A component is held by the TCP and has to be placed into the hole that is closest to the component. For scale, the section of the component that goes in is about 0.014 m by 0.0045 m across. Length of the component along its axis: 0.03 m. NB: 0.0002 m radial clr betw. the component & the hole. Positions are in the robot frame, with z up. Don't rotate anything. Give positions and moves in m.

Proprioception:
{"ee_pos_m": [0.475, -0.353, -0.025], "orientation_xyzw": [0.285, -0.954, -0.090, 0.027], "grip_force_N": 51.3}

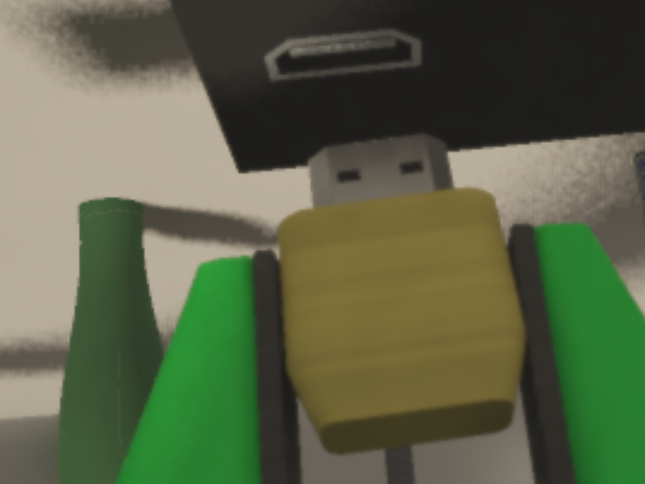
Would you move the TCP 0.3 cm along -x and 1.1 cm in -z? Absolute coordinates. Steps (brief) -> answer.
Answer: Now at [0.475, -0.353, -0.025]
Move by [-0.003, 0.000, -0.011]
x: 0.475 - 0.003 = 0.472
y: -0.353 + 0.000 = -0.353
z: -0.025 - 0.011 = -0.036
Final answer: [0.472, -0.353, -0.036]
